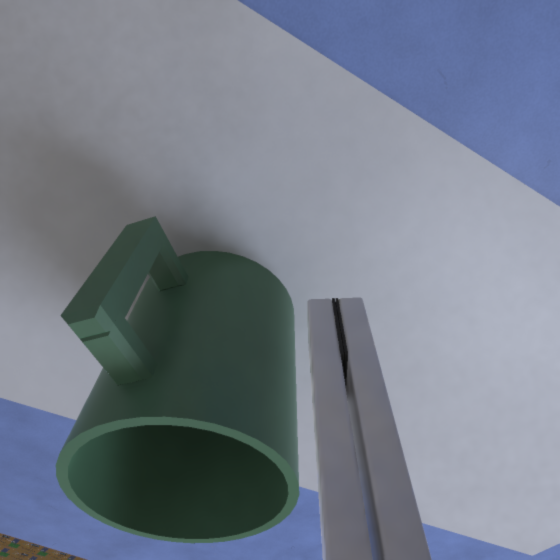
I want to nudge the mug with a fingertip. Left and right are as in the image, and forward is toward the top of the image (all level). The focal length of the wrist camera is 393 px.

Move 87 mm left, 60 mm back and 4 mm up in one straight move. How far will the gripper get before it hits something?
About 28 mm
